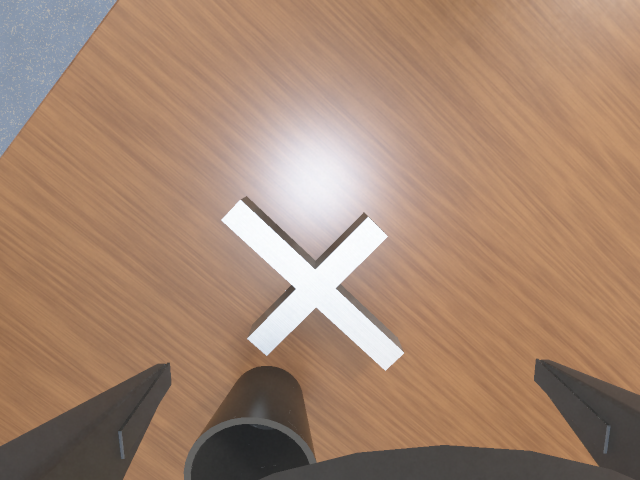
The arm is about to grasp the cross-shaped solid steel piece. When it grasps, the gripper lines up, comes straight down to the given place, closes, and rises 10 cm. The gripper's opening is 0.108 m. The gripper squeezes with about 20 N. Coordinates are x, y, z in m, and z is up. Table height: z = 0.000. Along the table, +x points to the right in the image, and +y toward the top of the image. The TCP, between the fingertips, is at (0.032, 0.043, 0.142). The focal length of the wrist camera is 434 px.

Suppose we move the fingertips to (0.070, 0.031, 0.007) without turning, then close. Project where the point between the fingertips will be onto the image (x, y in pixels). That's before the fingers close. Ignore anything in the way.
(396, 280)

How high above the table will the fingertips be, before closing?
0.007 m

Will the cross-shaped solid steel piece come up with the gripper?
No
